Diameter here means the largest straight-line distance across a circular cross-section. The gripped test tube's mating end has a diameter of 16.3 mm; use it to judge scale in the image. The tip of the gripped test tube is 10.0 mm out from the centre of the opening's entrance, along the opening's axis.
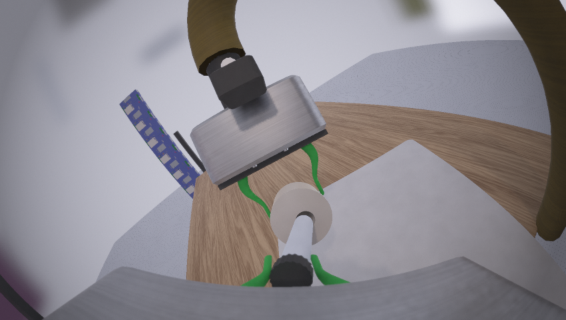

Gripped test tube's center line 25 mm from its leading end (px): (301, 233)

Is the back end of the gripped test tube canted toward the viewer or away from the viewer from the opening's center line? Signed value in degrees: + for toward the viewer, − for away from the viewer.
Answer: 3

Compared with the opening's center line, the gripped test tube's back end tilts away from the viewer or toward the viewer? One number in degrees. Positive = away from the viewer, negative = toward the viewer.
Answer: -3
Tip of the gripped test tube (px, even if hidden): (303, 223)
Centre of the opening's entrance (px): (305, 220)
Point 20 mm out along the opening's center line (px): (307, 227)
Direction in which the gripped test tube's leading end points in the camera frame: [0.16, 0.01, 0.99]

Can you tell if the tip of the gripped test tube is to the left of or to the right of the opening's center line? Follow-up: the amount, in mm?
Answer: 2.3 mm left

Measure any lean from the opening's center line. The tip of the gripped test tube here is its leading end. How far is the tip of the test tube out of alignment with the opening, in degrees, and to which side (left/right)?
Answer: 8 degrees, right

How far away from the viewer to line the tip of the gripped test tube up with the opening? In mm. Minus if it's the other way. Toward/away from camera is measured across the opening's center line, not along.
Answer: 0.7
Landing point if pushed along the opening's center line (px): (302, 220)
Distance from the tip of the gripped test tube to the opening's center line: 2.4 mm
